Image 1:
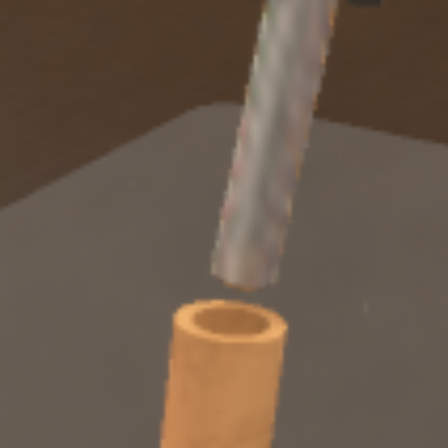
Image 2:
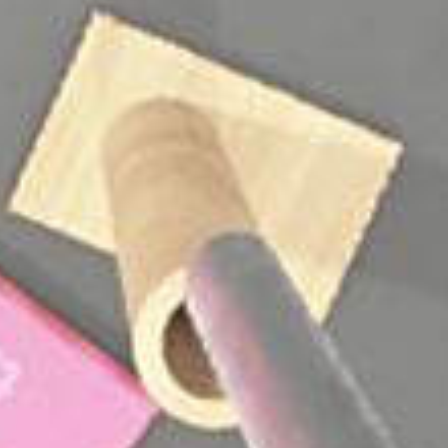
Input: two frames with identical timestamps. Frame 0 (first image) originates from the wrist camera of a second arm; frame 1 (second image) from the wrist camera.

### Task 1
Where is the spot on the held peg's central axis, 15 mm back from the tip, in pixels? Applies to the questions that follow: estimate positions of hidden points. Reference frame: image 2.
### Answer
(275, 362)

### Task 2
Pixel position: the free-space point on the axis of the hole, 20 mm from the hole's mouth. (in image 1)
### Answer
(248, 175)

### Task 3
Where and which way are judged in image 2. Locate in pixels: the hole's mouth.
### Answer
(218, 343)

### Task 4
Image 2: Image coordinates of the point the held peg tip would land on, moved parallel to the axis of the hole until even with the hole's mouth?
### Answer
(225, 262)

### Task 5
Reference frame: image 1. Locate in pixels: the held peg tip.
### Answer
(242, 280)

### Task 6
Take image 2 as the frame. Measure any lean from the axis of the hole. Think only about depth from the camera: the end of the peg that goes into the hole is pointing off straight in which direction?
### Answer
Toward the camera

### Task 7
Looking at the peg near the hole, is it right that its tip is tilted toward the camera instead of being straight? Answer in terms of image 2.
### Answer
Yes

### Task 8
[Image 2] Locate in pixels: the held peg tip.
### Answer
(230, 277)

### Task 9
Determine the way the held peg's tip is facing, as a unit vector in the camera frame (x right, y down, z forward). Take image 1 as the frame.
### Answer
[-0.13, 0.82, 0.56]

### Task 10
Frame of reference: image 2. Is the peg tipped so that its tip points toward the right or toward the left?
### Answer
Its tip points toward the left.

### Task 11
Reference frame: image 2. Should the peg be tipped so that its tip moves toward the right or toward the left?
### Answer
Its tip should move toward the right.

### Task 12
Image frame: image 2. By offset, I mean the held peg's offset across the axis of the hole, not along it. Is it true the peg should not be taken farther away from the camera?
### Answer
No

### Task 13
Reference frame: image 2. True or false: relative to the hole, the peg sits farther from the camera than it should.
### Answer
False

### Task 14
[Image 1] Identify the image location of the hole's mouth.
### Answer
(230, 321)

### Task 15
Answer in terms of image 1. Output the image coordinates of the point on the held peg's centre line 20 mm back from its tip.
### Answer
(272, 138)

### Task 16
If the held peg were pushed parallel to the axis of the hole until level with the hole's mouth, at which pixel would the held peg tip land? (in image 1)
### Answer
(239, 302)
